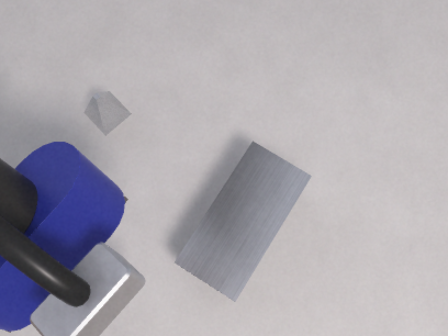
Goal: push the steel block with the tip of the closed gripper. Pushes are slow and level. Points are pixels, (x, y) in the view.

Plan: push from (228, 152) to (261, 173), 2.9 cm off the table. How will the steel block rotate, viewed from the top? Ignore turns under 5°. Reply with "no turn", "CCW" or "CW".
CW
